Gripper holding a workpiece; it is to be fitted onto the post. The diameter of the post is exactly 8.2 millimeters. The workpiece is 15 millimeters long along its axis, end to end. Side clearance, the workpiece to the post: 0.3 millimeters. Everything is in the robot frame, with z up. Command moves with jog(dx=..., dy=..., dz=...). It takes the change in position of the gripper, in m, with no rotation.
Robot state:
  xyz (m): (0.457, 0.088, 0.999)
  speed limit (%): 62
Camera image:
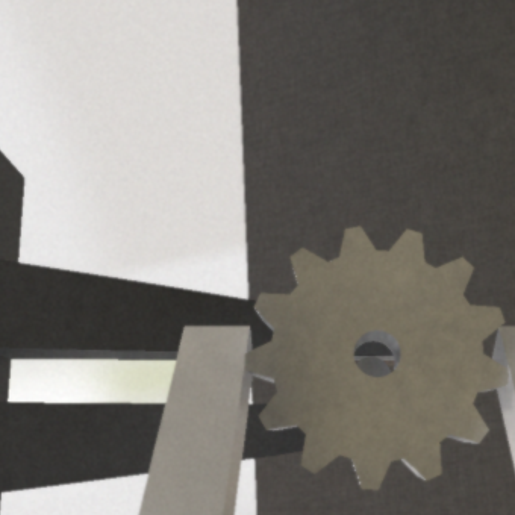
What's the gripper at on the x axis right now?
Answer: 0.457 m
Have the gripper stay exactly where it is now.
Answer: jog(dx=0.000, dy=0.000, dz=0.000)
